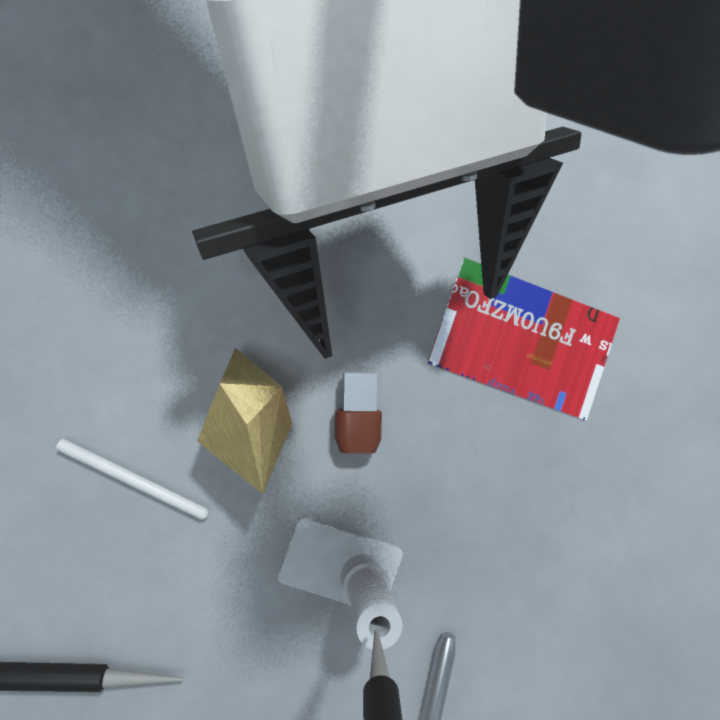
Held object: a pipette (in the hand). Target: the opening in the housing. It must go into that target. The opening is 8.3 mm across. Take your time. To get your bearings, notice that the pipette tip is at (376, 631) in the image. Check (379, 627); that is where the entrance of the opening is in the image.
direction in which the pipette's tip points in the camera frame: [0.00, -0.01, 1.00]
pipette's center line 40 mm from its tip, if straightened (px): (399, 706)
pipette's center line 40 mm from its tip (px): (381, 707)

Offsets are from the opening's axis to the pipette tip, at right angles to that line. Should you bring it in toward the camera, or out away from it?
Out away from it

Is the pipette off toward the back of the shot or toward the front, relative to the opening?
Toward the front
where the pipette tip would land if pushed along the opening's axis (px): (371, 616)
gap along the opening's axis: 10.4 mm

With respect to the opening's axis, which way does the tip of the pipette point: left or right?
right

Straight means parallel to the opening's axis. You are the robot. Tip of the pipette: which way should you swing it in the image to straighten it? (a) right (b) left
b
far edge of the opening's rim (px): (382, 637)
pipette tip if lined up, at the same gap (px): (384, 642)
